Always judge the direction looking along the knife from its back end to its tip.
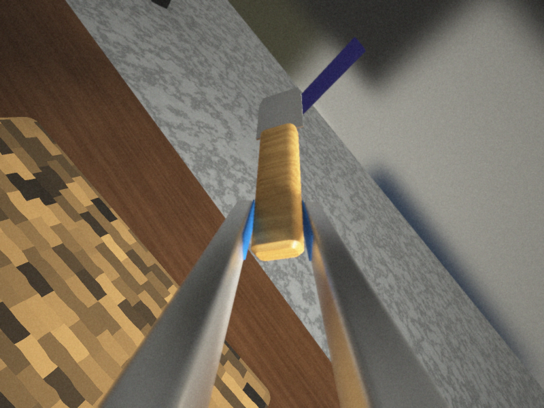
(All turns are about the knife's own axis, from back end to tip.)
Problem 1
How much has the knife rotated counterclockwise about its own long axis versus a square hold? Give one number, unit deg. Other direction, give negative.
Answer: +19.8
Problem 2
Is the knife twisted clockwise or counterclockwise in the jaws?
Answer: Counterclockwise
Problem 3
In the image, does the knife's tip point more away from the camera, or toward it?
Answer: Away
